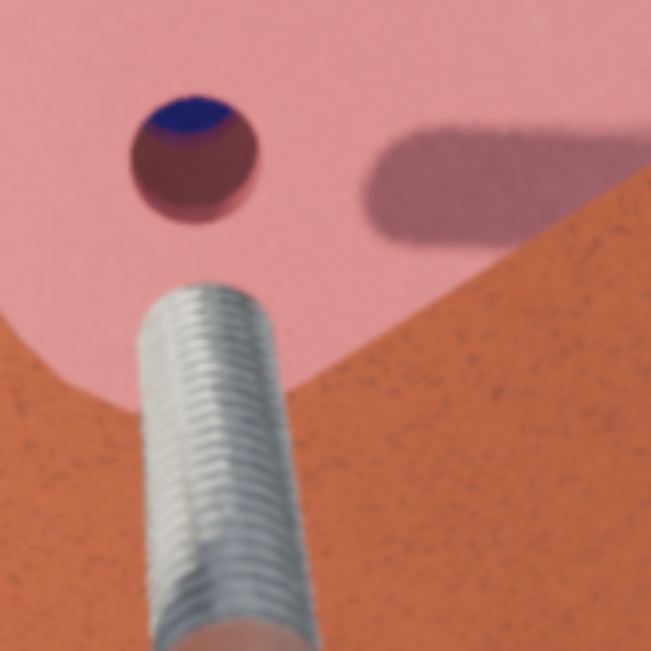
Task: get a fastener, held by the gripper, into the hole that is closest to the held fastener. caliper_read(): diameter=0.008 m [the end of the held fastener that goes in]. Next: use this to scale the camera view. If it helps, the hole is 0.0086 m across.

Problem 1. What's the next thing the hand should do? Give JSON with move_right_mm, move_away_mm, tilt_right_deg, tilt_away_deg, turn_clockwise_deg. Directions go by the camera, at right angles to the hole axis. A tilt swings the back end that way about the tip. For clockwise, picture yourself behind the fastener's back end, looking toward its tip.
{"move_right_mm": 0.4, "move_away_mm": -5.1, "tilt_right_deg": 0, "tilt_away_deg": -12, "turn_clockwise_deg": 0}
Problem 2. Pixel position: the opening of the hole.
(195, 161)
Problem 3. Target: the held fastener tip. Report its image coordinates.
(206, 337)
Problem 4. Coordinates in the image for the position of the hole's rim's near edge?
(189, 95)
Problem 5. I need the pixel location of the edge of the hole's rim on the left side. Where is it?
(129, 167)
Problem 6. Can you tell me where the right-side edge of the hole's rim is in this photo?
(262, 154)
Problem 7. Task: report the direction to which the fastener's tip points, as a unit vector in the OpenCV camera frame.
[-0.03, -0.59, 0.81]
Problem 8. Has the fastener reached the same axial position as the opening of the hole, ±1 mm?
no
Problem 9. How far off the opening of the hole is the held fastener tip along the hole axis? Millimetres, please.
18.7 mm
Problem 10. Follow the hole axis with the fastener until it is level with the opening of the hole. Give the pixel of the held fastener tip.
(197, 237)
